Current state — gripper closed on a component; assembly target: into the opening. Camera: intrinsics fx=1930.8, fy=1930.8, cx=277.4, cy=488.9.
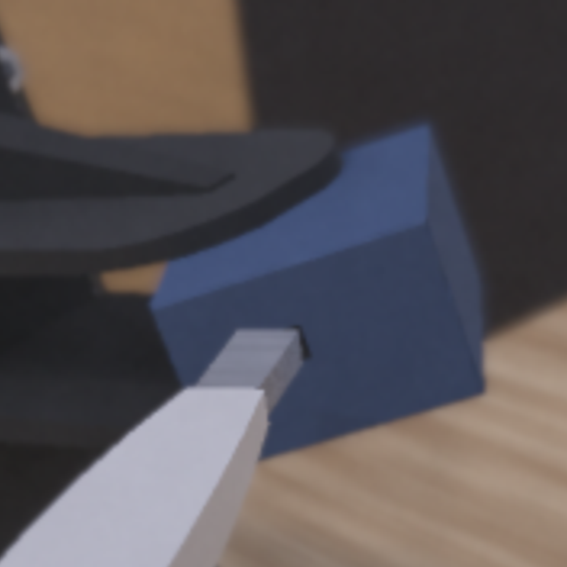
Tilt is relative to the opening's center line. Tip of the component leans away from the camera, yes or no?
No
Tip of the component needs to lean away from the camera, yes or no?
Yes
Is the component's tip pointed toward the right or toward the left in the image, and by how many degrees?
Toward the right, 11°
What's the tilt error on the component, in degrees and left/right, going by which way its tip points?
11° right
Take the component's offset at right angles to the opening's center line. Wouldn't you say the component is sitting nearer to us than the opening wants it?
Yes
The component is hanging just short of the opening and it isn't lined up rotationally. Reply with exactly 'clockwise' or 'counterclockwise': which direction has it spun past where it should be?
clockwise
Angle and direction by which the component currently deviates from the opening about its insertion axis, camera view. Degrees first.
14° clockwise
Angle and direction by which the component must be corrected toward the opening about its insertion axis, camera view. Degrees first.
14° counterclockwise
